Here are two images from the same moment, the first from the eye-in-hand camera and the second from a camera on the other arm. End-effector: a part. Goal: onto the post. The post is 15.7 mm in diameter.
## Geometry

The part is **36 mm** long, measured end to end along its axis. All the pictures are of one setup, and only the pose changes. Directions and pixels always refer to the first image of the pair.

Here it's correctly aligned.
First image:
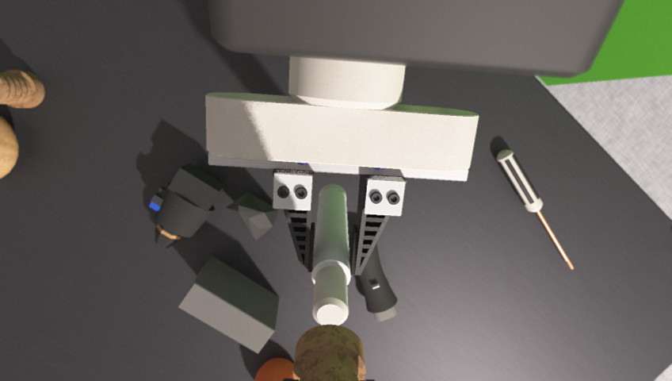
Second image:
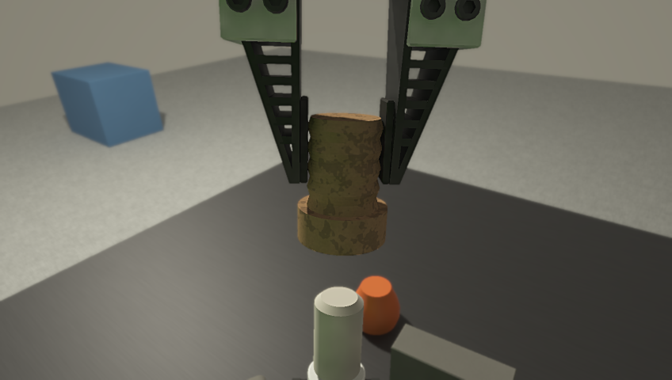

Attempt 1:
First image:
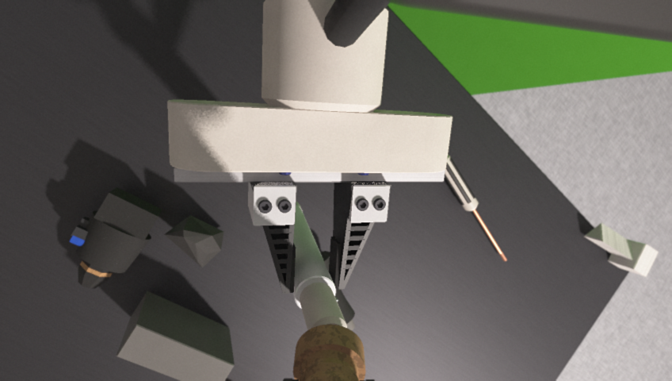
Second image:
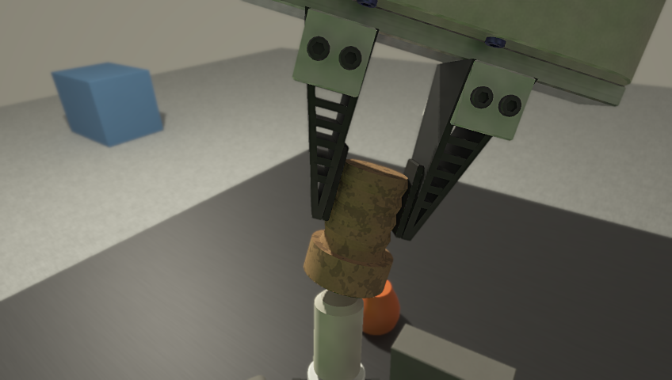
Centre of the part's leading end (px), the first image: (329, 350)
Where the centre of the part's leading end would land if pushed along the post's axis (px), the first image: (326, 340)
